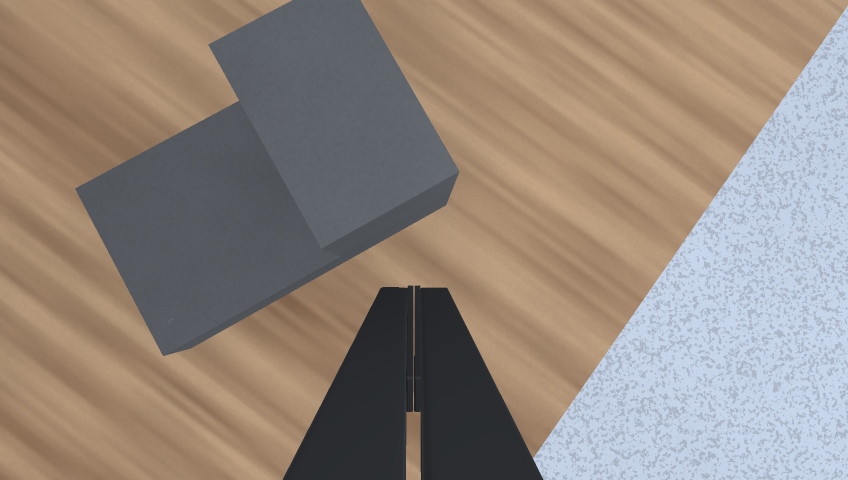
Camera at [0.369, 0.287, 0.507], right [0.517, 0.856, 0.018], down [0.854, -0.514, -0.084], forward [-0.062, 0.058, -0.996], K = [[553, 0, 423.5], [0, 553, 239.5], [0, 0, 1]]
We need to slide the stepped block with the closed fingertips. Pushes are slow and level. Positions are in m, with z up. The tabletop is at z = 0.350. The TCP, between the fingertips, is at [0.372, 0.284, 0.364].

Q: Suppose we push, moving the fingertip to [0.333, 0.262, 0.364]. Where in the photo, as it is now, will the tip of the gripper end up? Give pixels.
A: [262, 216]

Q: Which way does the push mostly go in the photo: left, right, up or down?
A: left

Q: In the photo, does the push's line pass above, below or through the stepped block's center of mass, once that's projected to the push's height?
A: Below it

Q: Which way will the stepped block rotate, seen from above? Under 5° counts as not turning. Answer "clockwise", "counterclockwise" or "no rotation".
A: clockwise
